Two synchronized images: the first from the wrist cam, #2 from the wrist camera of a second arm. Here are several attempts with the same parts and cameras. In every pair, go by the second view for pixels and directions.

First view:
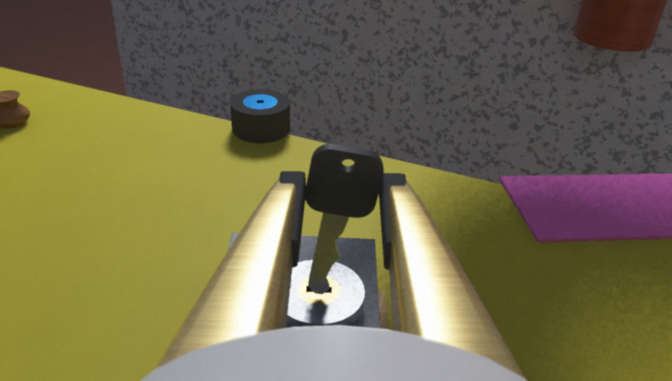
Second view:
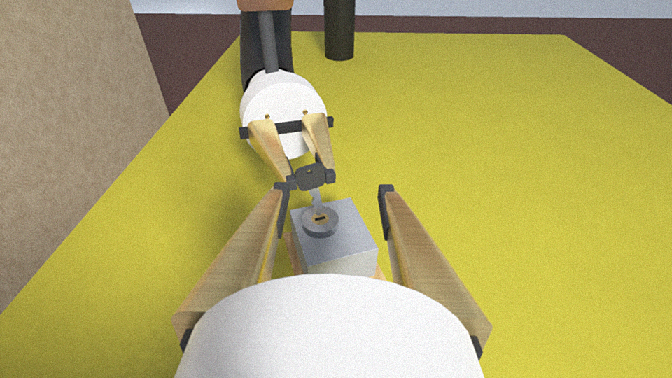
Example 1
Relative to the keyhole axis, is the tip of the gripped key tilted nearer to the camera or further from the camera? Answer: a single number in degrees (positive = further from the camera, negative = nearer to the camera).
+5.4

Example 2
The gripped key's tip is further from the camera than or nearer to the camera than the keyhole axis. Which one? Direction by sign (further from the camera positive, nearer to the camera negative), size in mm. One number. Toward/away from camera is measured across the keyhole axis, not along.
+3
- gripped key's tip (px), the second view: (319, 214)
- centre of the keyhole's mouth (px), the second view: (320, 218)
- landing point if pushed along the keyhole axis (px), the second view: (319, 215)

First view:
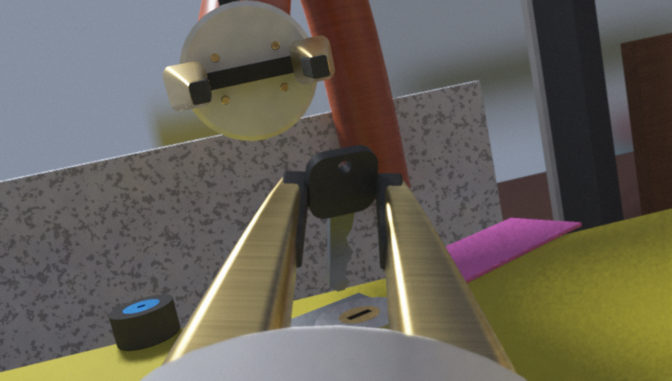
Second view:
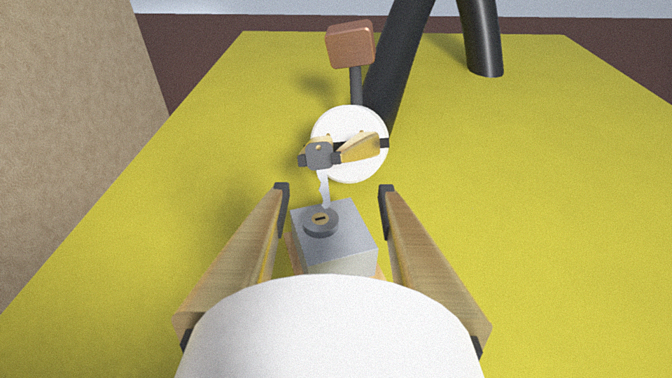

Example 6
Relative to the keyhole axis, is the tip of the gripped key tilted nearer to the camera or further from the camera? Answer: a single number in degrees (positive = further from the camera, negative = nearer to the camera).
-27.6

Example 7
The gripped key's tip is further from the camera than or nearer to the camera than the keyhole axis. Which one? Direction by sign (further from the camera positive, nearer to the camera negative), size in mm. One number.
+1
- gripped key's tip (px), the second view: (325, 208)
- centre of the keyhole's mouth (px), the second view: (320, 218)
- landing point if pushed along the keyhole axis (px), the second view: (325, 217)

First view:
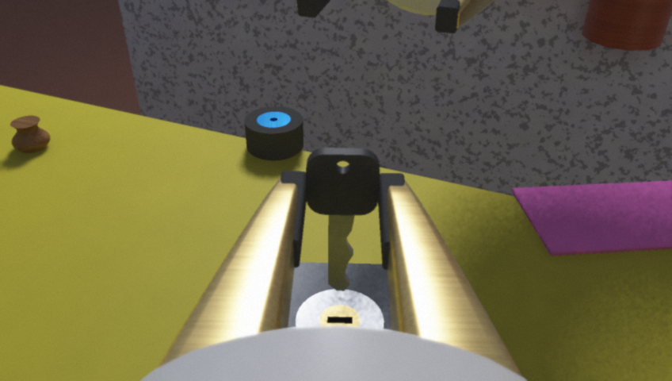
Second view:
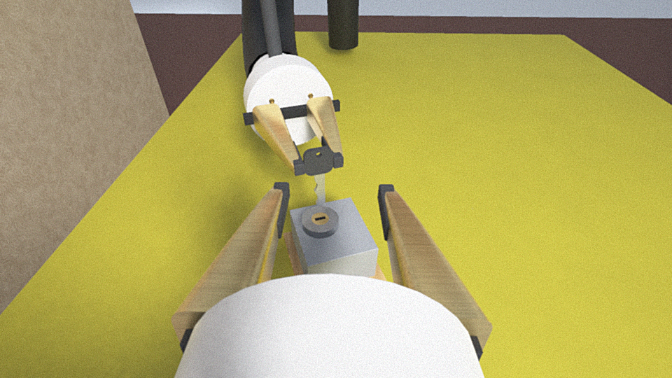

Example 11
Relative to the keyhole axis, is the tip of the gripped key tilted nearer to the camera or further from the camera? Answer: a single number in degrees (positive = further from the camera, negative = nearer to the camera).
0.0

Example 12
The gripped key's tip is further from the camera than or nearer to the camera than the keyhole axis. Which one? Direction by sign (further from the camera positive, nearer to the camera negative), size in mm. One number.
0
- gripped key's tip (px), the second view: (319, 205)
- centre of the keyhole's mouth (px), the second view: (320, 218)
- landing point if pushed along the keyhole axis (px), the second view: (320, 218)
